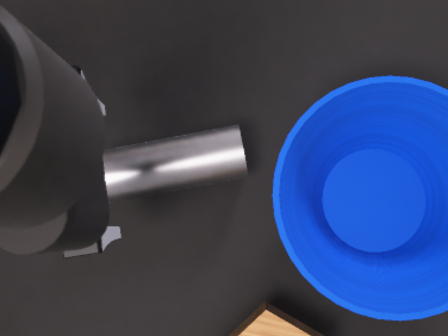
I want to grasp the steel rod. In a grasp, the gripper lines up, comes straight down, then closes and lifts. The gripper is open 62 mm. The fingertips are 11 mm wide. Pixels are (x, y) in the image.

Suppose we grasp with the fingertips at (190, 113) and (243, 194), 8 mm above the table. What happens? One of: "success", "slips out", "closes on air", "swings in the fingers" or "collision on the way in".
swings in the fingers
